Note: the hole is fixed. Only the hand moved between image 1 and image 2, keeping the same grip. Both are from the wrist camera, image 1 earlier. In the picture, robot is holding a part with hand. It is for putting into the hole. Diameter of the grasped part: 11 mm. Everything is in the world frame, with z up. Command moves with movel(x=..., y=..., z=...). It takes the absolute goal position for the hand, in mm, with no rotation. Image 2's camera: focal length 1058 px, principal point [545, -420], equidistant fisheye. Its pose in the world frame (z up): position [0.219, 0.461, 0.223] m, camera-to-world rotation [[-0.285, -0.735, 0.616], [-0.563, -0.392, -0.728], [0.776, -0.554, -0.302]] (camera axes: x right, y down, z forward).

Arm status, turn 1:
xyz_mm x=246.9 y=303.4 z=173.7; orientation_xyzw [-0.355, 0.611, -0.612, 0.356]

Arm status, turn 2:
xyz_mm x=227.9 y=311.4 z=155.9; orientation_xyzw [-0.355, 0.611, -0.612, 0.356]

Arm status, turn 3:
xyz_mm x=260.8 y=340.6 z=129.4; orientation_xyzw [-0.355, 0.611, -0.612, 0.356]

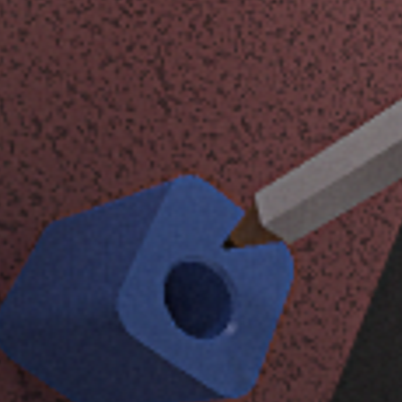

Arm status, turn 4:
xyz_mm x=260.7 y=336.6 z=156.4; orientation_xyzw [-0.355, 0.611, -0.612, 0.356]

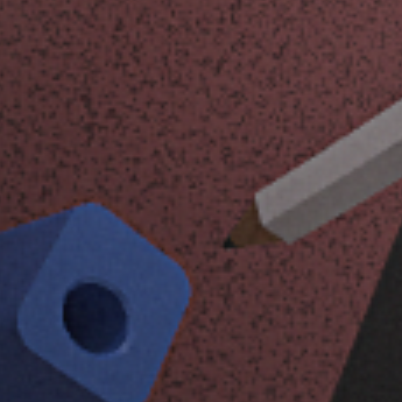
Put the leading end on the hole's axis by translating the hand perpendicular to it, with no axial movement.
movel(x=252.8, y=341.0, z=156.4)
